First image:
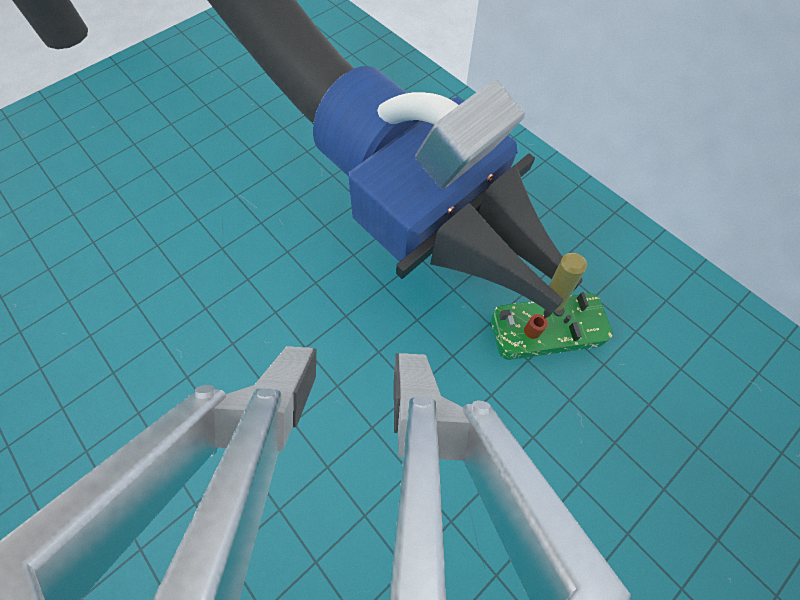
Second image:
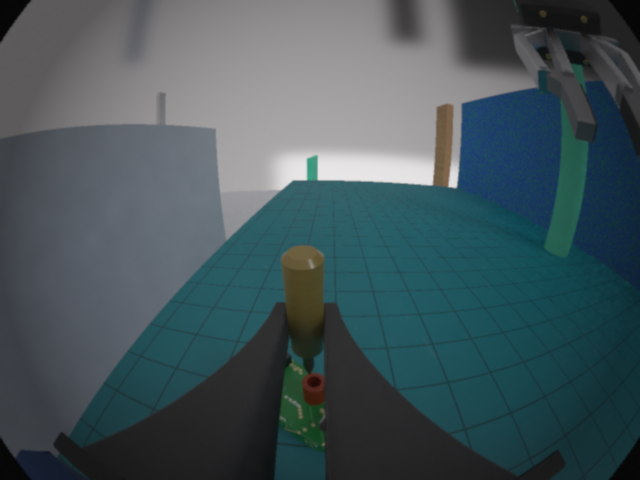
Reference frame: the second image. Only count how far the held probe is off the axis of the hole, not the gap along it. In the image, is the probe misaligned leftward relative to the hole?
Yes
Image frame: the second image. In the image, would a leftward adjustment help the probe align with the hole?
No
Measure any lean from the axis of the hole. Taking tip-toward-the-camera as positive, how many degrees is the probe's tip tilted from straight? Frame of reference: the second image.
-4 degrees
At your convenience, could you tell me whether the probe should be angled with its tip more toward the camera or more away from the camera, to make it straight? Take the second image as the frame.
Toward
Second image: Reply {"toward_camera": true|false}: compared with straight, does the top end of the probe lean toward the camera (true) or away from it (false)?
{"toward_camera": true}
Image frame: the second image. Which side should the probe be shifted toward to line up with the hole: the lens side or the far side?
the lens side
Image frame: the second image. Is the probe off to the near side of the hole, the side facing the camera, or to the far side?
far
